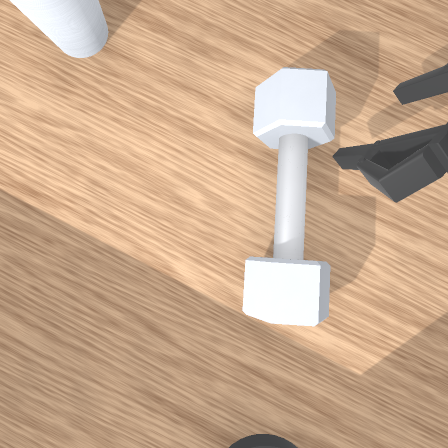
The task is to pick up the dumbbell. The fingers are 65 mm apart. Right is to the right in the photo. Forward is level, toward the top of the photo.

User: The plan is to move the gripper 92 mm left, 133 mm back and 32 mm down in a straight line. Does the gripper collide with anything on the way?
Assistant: Yes
